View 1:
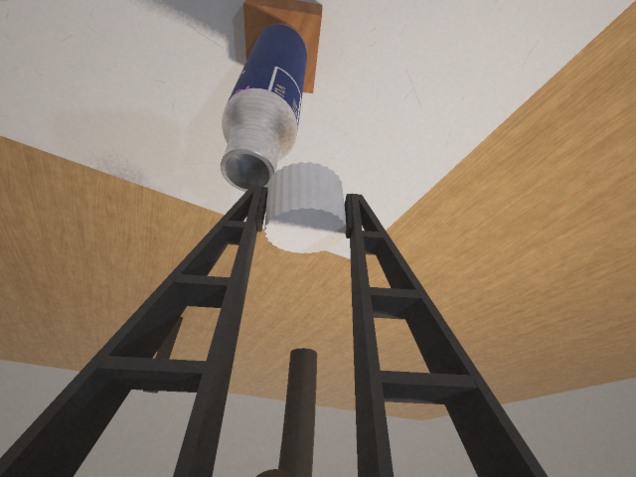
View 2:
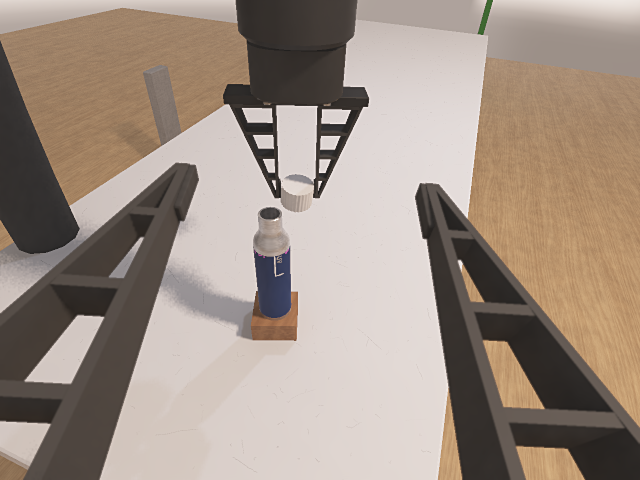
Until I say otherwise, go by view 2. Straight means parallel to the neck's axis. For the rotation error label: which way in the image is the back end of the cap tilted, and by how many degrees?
Right, 4.1°
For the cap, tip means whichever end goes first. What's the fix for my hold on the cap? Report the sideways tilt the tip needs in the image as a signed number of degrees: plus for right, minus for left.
4.1°
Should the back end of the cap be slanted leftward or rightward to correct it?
It should be slanted leftward.
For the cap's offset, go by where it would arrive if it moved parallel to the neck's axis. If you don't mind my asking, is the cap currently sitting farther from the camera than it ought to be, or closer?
farther
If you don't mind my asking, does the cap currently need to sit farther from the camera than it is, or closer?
closer
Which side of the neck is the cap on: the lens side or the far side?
the far side
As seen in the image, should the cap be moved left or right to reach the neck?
Left
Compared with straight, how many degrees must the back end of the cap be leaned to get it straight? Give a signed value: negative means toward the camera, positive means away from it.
+7.8°
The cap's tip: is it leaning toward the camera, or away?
away
